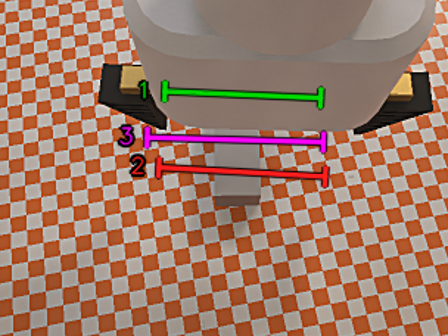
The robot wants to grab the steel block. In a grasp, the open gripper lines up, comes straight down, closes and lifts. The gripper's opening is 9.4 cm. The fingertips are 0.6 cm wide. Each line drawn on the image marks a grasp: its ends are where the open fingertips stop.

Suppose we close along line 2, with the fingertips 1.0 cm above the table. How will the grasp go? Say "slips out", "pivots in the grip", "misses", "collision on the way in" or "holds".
holds
